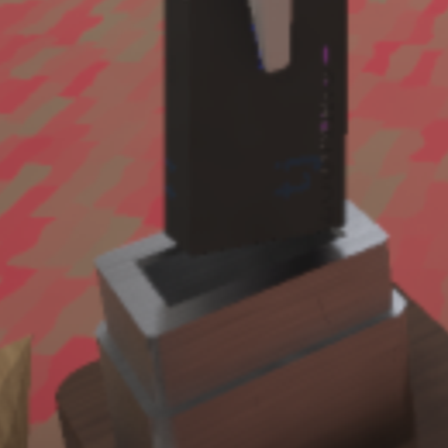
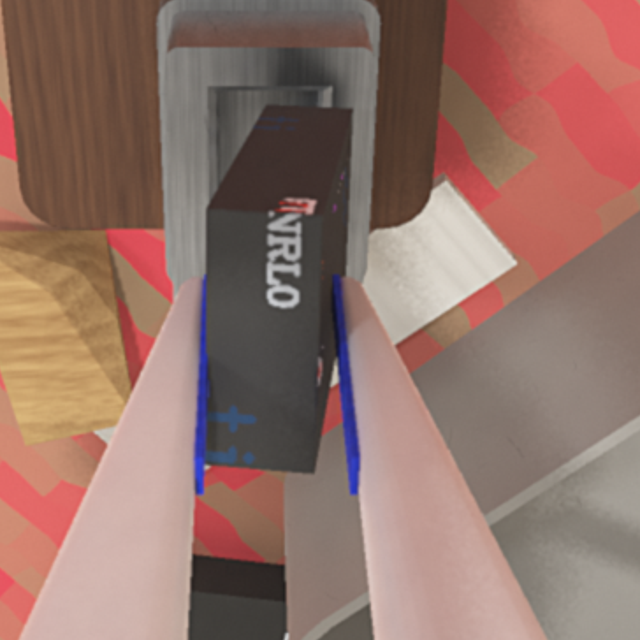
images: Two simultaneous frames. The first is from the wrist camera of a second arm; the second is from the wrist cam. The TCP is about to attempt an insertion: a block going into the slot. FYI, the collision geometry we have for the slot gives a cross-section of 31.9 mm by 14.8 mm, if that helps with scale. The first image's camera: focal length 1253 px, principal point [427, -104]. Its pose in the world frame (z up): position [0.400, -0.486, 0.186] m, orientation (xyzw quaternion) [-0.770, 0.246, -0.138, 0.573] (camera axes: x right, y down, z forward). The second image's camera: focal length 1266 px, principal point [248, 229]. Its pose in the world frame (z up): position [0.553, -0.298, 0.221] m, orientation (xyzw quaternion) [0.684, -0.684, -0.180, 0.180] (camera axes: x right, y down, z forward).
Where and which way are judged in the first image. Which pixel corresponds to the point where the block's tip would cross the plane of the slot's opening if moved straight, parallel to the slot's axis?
[259, 258]
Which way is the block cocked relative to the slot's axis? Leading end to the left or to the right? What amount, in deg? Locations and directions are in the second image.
right, 7 deg
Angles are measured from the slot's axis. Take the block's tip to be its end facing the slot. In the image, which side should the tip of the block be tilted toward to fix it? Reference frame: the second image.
Left
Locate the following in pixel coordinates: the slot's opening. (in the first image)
[241, 248]
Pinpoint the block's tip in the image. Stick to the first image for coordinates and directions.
[256, 231]
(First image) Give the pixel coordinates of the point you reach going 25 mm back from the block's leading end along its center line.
[257, 89]
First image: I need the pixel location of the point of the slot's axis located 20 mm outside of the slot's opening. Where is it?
[228, 147]
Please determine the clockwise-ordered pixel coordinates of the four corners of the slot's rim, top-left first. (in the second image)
[215, 93], [323, 93], [317, 291], [218, 291]
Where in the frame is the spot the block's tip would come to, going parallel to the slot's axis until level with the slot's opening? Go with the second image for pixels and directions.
[305, 189]
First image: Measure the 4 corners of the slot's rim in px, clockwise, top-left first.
[141, 261], [302, 199], [340, 234], [172, 302]
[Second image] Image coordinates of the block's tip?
[306, 208]
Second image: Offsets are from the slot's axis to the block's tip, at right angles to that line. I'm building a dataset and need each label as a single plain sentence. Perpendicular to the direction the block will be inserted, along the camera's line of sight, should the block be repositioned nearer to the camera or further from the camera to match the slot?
It should be repositioned further from the camera.
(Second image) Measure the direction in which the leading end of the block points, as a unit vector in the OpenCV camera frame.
[0.14, -0.31, 0.94]
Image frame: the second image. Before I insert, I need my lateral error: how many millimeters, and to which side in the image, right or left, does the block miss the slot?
5 mm, right
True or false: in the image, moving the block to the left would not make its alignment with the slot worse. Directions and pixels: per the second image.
True
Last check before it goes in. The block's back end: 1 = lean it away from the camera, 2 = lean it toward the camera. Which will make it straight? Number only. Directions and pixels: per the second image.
1
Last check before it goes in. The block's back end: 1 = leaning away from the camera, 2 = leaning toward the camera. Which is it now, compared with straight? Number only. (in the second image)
2
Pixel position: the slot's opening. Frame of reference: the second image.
[268, 196]
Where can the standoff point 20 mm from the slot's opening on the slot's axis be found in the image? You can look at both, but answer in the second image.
[270, 269]
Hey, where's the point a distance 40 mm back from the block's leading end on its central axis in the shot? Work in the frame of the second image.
[271, 317]
